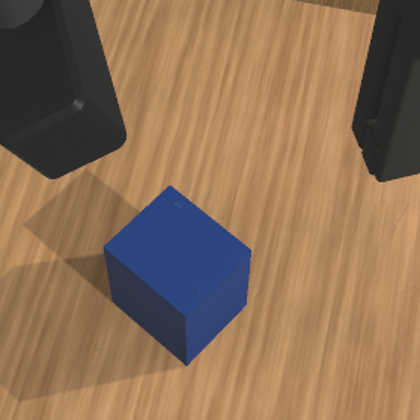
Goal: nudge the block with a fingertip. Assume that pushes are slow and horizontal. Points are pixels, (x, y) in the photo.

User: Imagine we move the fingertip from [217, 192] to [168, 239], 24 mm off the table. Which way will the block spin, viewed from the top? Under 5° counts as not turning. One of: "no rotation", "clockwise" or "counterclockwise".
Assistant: counterclockwise
